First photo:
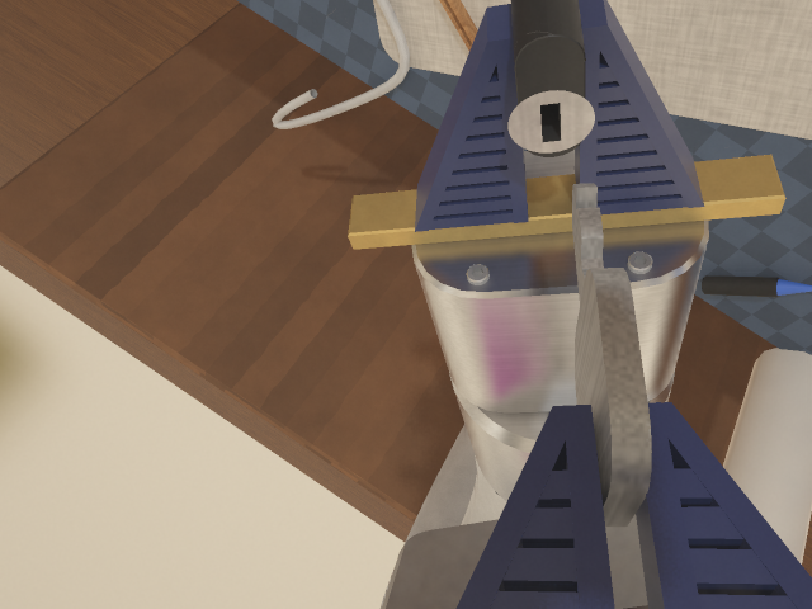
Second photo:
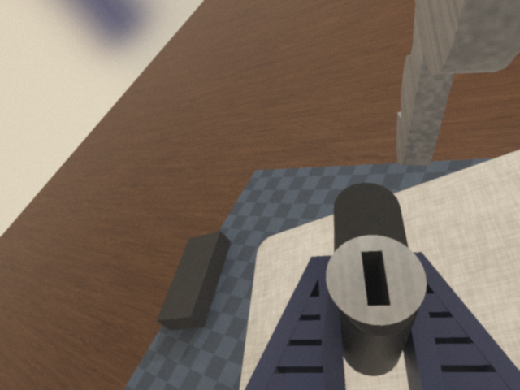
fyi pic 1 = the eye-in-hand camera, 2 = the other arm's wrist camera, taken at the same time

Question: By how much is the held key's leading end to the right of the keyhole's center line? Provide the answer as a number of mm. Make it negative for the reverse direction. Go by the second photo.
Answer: +1.5

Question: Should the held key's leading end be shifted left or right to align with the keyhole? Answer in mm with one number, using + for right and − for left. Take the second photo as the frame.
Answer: -1.5

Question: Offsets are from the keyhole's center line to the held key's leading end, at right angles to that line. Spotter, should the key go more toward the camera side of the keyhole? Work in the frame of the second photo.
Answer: Yes

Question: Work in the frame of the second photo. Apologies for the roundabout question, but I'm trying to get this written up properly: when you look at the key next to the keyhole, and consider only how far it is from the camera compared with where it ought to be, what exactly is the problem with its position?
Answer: It's too far from the camera

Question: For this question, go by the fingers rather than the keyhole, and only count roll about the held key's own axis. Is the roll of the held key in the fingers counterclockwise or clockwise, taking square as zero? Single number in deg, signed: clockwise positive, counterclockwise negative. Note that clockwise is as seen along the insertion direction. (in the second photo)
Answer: +4

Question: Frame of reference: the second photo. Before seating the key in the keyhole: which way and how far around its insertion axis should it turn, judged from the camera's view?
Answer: counterclockwise 5°

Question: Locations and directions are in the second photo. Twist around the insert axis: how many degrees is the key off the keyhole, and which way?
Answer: 5°, clockwise
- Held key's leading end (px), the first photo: [582, 189]
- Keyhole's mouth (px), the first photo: [550, 123]
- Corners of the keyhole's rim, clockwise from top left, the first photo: [540, 105], [560, 102], [561, 140], [542, 142]
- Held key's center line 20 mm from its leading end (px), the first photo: [595, 309]
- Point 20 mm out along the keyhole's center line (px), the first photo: [559, 218]
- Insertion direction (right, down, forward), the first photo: [0.04, -0.86, 0.51]
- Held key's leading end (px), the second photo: [409, 154]
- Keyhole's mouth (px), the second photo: [375, 277]
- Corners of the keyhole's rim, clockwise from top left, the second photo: [360, 251], [382, 250], [390, 305], [367, 306]
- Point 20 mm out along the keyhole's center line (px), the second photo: [387, 199]
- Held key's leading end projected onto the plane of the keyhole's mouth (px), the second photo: [392, 238]
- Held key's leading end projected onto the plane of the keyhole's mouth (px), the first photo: [571, 91]

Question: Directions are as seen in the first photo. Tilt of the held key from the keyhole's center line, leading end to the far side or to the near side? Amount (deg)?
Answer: 0°
